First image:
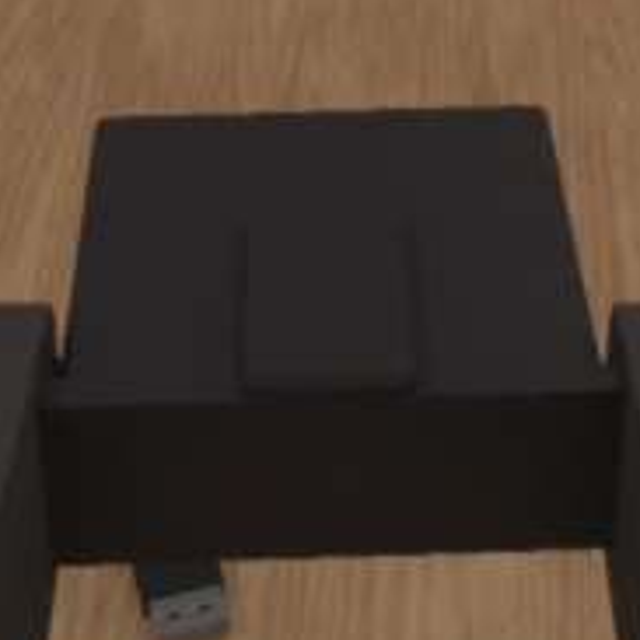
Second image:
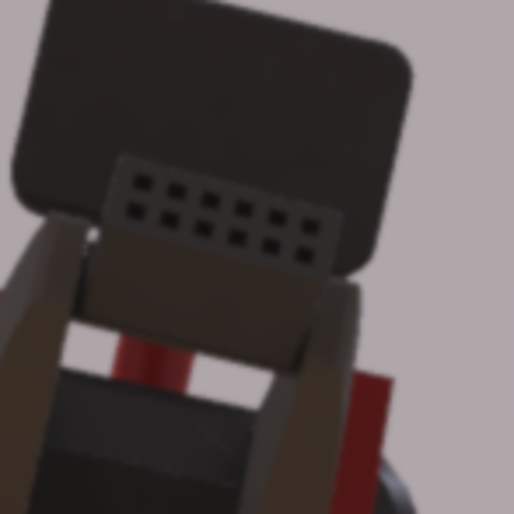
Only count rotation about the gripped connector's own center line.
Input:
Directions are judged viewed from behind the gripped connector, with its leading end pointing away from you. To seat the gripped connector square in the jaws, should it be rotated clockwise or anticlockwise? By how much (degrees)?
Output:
1° clockwise
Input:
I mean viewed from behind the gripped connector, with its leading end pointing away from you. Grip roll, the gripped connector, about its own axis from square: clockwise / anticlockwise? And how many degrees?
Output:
1° anticlockwise
